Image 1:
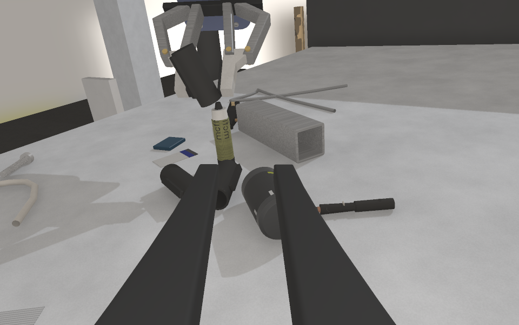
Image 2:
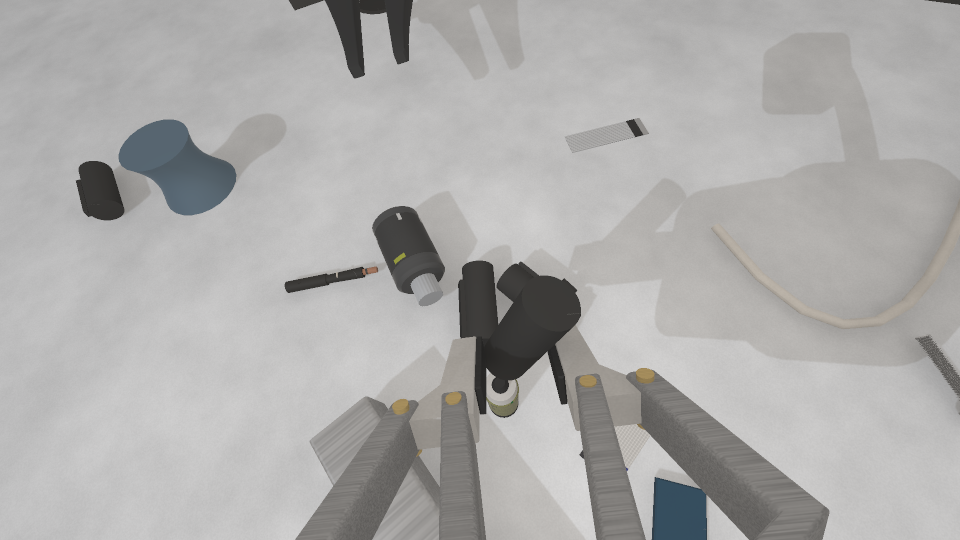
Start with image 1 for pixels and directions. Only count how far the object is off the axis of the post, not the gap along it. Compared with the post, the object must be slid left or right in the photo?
Right
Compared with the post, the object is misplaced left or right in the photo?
Left
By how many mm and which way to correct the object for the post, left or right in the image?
5.2 mm right
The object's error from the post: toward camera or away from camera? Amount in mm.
Toward camera, 7.5 mm.
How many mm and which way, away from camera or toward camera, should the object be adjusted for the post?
7.5 mm away from the camera.
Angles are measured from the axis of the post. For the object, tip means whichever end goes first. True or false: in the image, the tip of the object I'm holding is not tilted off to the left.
True
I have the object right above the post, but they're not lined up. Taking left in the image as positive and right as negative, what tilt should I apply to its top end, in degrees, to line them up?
-20°
